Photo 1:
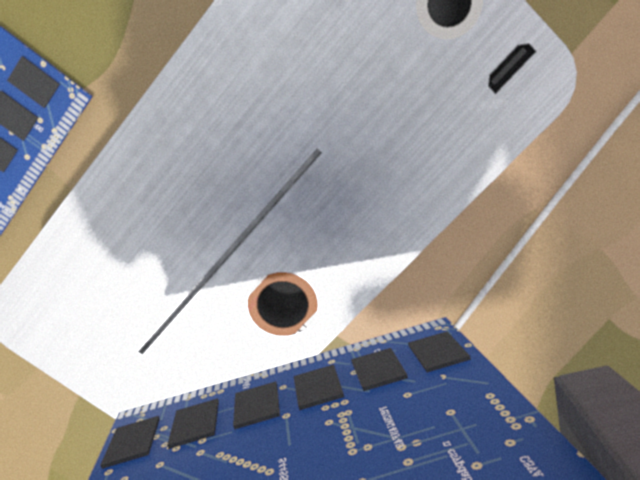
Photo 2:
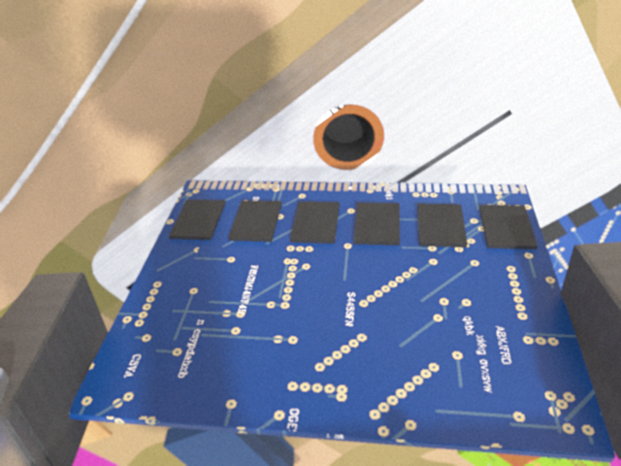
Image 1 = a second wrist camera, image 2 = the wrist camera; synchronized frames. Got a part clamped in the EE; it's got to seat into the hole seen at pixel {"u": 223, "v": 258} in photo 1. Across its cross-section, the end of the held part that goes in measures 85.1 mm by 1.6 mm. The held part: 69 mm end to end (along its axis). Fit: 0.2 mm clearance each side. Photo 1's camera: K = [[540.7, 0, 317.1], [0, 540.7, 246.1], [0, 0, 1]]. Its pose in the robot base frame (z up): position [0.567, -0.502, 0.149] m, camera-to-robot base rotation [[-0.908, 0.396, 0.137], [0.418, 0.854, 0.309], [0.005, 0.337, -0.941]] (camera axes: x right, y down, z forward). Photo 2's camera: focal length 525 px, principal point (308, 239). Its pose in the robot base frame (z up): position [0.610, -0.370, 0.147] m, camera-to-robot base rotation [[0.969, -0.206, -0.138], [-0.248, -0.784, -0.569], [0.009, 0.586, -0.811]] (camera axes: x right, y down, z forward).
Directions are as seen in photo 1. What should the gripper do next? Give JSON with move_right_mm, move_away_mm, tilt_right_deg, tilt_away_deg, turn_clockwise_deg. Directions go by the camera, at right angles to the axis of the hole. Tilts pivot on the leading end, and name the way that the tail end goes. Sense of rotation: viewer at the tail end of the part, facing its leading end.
{"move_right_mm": -23.3, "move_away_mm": -11.3, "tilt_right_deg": -5, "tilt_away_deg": 8, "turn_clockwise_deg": -34}
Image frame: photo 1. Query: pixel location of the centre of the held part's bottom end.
(285, 365)
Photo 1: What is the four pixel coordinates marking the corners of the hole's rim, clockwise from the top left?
(313, 152), (318, 157), (145, 352), (140, 348)
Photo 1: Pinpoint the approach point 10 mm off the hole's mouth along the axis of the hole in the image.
(218, 271)
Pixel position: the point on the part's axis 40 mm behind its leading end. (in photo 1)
(299, 463)
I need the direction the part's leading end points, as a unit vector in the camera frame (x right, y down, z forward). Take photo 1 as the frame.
[-0.12, -0.23, 0.97]
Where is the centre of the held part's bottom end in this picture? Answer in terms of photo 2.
(349, 184)
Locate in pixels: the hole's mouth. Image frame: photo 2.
(389, 189)
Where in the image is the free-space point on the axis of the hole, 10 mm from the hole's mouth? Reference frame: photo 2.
(393, 205)
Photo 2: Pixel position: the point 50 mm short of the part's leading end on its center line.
(331, 342)
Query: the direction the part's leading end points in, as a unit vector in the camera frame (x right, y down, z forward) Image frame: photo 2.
[0.12, -0.65, 0.75]
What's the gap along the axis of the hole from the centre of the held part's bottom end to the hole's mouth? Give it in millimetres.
31.5 mm
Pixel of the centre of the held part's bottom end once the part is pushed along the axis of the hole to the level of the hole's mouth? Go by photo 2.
(341, 132)
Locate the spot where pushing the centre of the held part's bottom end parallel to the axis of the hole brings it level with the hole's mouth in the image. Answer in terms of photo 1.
(291, 309)
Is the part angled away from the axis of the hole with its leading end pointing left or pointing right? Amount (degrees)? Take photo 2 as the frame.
right, 9°
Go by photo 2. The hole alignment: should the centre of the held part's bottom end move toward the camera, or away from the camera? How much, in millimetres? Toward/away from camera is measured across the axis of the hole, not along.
away, 23.5 mm
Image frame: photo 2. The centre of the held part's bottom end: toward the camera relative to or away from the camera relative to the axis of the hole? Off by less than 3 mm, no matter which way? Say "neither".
toward
